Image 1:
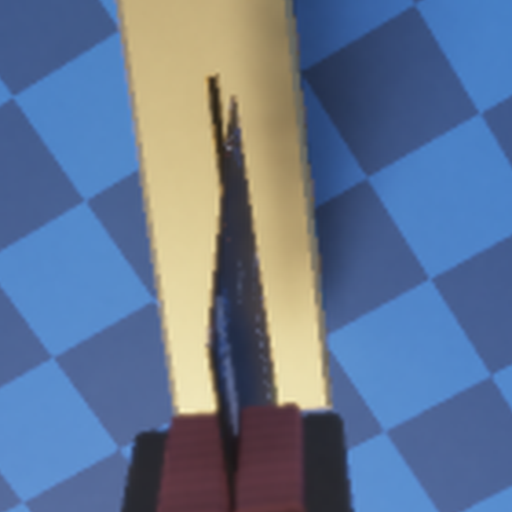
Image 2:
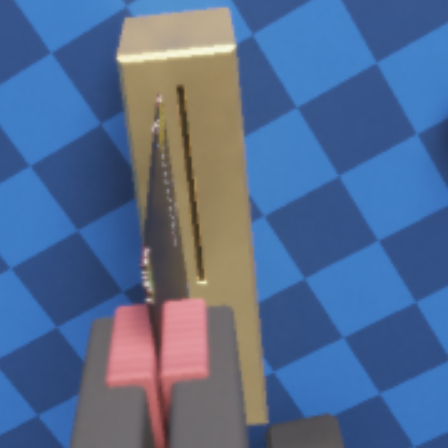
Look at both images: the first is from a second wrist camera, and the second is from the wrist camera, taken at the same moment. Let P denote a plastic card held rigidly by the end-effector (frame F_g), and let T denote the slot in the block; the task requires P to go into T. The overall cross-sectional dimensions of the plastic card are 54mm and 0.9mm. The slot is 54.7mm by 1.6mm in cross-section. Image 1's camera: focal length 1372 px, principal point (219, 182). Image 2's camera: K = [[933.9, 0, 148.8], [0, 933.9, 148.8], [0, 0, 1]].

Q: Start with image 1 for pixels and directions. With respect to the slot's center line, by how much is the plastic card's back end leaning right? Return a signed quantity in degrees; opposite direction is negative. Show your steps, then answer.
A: Tip at (255, 249)
50 mm back along its center line: (250, 401)
If it were straight, that would be at (248, 388)
The difference has a component of 2.8 px right
At about 7.58 px/mm, that's 2.8 / 7.58 = 0.4 mm
Its back end leans asin(0.4 / 50) = 0° that way
Answer: 0

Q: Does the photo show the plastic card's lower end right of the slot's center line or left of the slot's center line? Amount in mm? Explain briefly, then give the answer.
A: Tip at (255, 249), slot at (230, 229)
Gap along the axis ≈ 6.9 mm
Pushed straight in, it lands at (255, 235)
Its miss has a component of 25.6 px right
Scale that way ≈ 5.85 px/mm
Offset = 25.6 / 5.85 = 4.4 mm
Answer: right, 4.4 mm

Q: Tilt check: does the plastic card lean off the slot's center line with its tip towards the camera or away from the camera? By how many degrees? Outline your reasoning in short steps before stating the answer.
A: Tip at (255, 249)
50 mm back along its center line: (250, 401)
If it were straight, that would be at (248, 388)
The difference has a component of 12.1 px away from the camera
At about 6.8 px/mm, that's 12.1 / 6.8 = 1.8 mm
Its back end leans asin(1.8 / 50) = 2° that way, so its tip points towards the camera
Answer: towards, 2 degrees
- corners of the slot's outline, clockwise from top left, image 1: (207, 79), (217, 78), (251, 369), (242, 370)
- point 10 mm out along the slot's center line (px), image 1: (228, 251)
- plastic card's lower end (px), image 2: (173, 197)
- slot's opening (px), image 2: (191, 189)
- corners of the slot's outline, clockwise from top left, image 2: (176, 89), (183, 89), (204, 280), (198, 280)
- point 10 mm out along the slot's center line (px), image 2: (191, 206)
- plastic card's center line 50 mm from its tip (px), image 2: (170, 300)
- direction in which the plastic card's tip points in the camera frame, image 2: [0.04, -0.35, 0.93]
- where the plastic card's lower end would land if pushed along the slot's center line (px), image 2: (174, 185)

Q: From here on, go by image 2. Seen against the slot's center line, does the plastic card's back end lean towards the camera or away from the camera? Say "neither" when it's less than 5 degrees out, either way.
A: neither
